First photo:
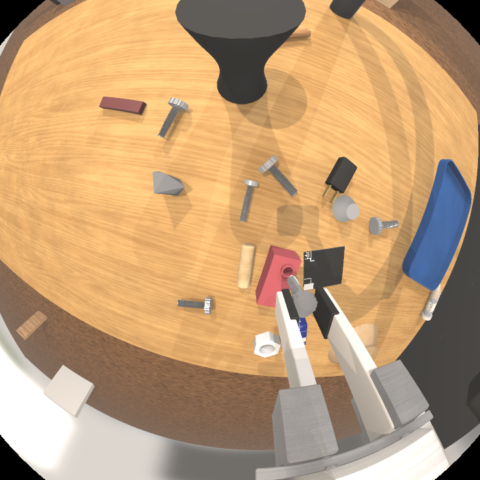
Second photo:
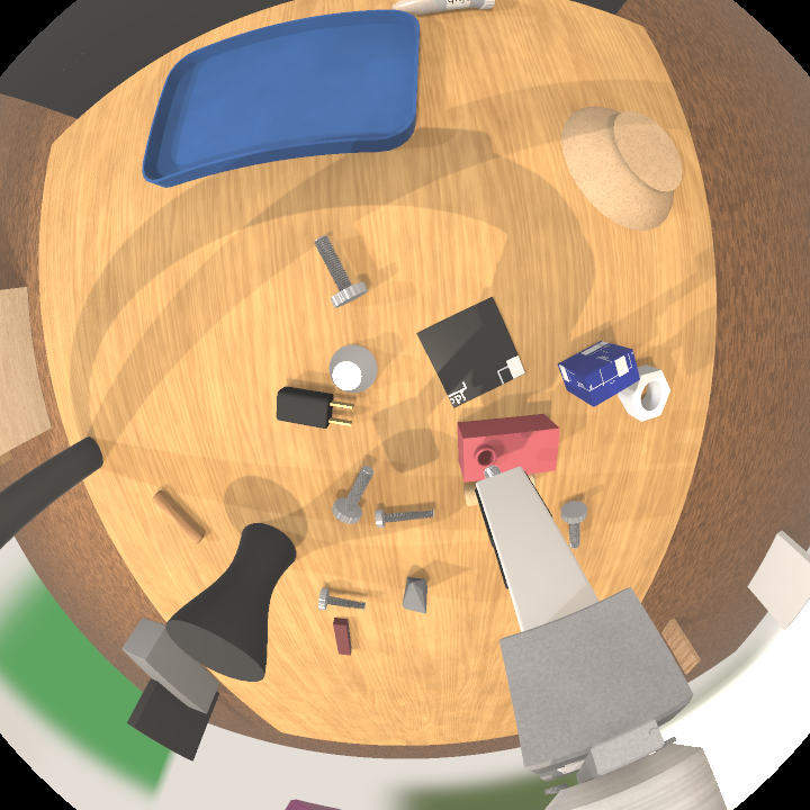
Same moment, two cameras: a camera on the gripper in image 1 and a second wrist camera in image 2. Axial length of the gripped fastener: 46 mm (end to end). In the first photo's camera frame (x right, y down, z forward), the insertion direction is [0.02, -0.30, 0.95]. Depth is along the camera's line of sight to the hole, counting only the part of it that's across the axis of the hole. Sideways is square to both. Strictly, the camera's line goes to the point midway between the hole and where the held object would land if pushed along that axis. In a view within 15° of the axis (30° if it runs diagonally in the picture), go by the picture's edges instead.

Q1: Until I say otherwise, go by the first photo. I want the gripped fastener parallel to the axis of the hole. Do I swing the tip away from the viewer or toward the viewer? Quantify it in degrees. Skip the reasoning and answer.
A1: 0°
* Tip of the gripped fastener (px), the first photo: (291,279)
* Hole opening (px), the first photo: (288,271)
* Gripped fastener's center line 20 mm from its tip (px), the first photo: (296,290)
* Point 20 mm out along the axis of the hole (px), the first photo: (292,280)
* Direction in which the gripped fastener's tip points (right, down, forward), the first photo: [0.02, -0.30, 0.95]
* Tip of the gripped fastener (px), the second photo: (491,472)
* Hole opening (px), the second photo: (486,458)
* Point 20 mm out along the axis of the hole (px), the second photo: (493,473)
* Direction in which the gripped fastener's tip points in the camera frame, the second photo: [0.02, -0.30, 0.95]
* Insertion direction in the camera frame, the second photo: [0.02, -0.30, 0.95]
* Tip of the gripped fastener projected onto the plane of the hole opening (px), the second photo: (485,458)
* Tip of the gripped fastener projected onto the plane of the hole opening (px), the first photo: (288,271)
